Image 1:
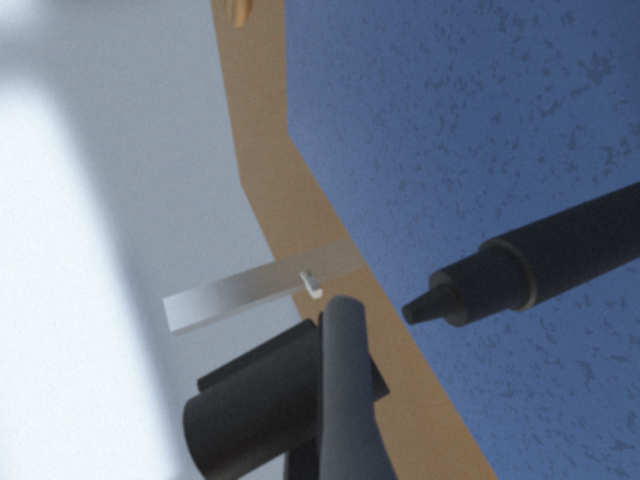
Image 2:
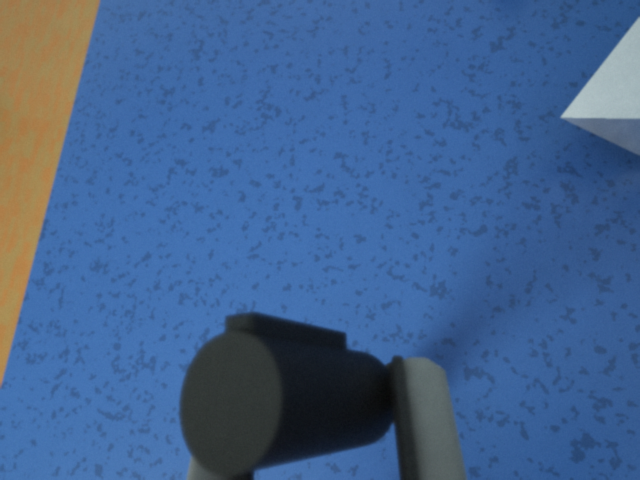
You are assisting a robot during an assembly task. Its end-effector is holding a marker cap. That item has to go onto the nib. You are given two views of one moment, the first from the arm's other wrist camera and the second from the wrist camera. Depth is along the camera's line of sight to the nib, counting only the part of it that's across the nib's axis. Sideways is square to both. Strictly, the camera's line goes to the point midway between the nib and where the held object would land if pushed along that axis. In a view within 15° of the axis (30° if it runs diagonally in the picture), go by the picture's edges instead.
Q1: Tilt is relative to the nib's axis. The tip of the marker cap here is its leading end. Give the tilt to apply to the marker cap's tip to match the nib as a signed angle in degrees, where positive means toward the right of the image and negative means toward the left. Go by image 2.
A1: -18°
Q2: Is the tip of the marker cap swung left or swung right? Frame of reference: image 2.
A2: It's swung right.
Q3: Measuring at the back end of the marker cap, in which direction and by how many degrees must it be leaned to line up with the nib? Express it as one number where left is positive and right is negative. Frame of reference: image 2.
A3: -18°
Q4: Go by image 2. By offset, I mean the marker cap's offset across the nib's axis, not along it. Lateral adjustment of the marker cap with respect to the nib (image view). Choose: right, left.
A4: Right
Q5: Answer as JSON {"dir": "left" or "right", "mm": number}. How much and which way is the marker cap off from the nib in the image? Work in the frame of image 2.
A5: {"dir": "left", "mm": 6.0}
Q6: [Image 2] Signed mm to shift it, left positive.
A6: -6.0 mm
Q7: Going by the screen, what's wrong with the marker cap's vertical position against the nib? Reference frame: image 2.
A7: It's low
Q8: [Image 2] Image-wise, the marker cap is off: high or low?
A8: Low
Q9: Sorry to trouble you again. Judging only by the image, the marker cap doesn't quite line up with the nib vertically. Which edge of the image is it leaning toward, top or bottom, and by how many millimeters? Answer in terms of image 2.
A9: Bottom, 0.8 mm
